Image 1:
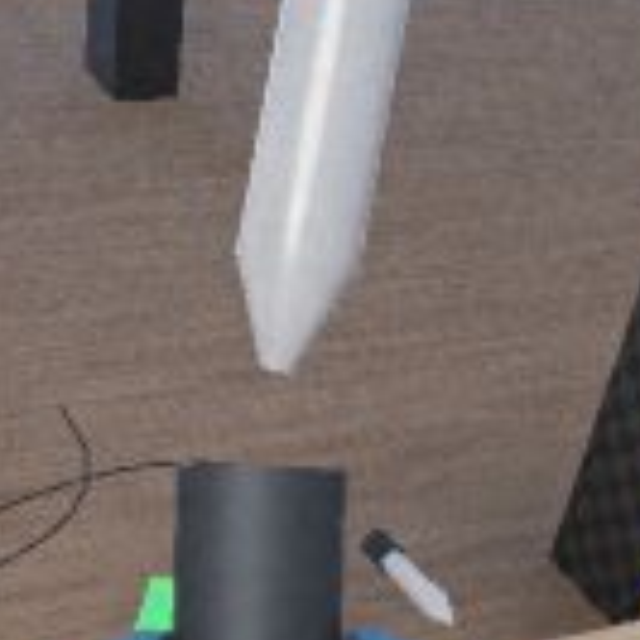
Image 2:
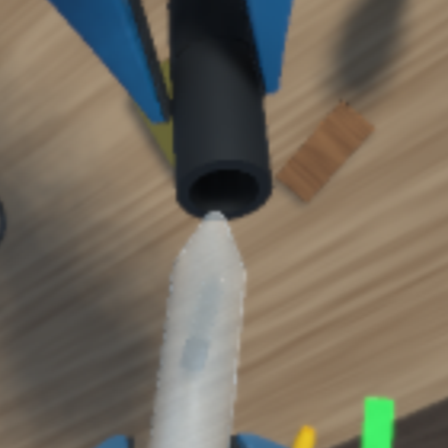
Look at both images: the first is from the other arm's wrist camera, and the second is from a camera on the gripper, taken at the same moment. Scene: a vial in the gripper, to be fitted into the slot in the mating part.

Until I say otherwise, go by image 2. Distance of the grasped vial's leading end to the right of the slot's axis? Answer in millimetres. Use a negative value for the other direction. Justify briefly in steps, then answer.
Tip at (215, 216), slot at (223, 192)
Gap along the axis ≈ 8.9 mm
Pushed straight in, it lands at (212, 172)
Its miss has a component of 10.0 px to the left
Scale that way ≈ 5.91 px/mm
Offset = 10.0 / 5.91 = 1.7 mm
Final answer: -1.7
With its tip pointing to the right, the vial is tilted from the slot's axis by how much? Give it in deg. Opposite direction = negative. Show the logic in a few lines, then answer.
Tip at (215, 216)
30 mm back along its center line: (196, 384)
If it were straight, that would be at (227, 383)
The difference has a component of 31.0 px to the left
At about 6.78 px/mm, that's 31.0 / 6.78 = 4.6 mm
Its back end leans asin(4.6 / 30) = 9° that way, so its tip points to the right
Final answer: +9
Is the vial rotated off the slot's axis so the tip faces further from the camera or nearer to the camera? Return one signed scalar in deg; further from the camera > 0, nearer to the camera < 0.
-1
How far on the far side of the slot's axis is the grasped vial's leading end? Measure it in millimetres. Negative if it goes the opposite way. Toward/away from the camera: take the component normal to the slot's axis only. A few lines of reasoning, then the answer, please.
Image 2: tip at (215, 216), slot at (223, 192)
Image 1: tip at (276, 372), slot at (261, 471)
Let g be the gap along the axis, d the offset away from image 2's camera, and s the offset to the right in image 2
s ≈ -1.7 mm
In image 2 it looks 3.6 mm out along the axis: 0.79 g + 0.61 d = 3.6
In image 1 it looks 9.3 mm out along the axis: 1.0 g - 0.07 d - 0.01 s = 9.3
Solving: g = 8.9 mm, d = -5.6 mm
Final answer: -5.6
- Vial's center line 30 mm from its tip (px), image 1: (335, 58)
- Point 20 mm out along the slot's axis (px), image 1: (267, 269)
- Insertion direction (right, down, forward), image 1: [-0.03, 1.00, 0.00]
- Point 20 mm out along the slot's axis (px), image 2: (231, 291)
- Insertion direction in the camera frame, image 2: [-0.01, -0.91, 0.42]
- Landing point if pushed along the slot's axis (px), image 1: (273, 467)
